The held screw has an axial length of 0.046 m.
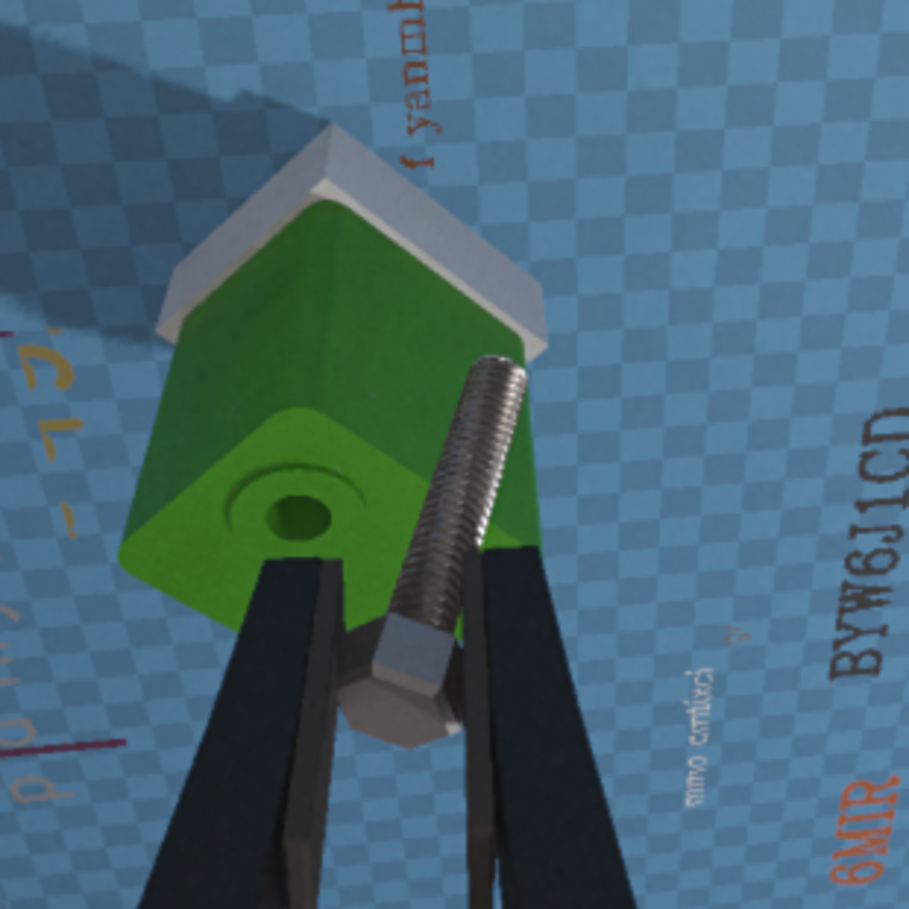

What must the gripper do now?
Swing the held screw's tail end 16° right and 6° toward the camera, pivoting on its leading end. Move the held screw 26.3 mm left and 28.7 mm away from the camera. Then push it straight in.
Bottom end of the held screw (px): (498, 375)
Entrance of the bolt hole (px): (298, 518)
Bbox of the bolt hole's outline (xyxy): [265, 495, 331, 541]
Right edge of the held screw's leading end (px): (527, 381)
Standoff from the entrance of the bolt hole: 2.2 mm
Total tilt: 17°
